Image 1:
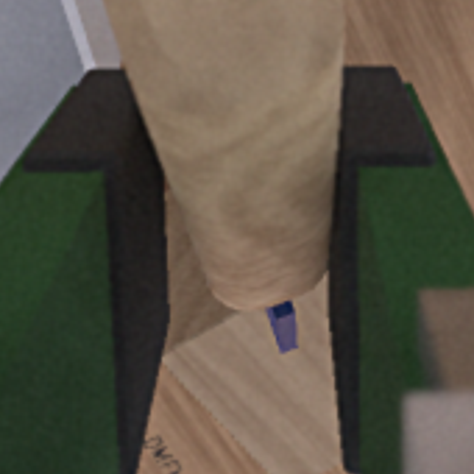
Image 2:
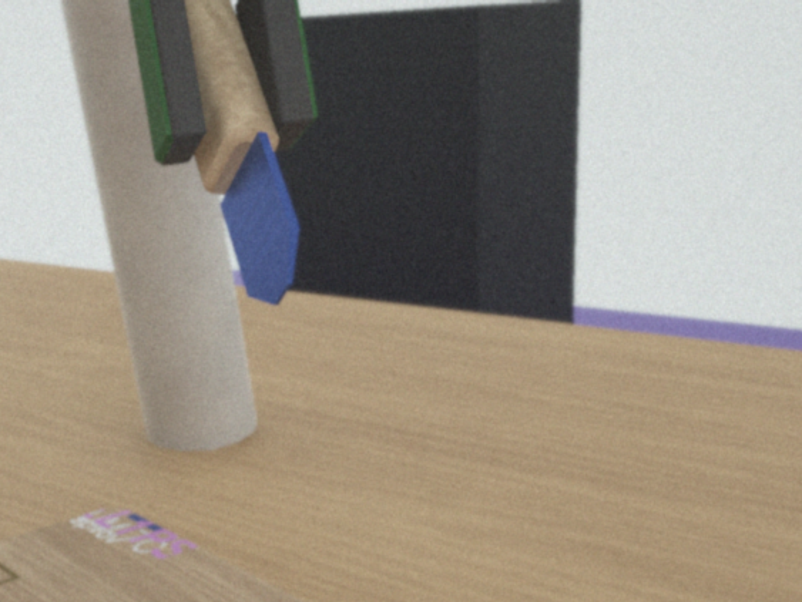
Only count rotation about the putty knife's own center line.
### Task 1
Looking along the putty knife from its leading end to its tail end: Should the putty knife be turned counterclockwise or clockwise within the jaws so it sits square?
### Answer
Counterclockwise
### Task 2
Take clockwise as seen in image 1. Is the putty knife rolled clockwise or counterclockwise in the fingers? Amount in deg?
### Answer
18 degrees counterclockwise
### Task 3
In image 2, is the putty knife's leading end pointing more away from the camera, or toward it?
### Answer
Toward
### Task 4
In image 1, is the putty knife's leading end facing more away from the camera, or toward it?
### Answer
Away
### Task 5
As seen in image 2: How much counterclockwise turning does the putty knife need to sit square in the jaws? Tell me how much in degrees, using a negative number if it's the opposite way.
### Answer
+18
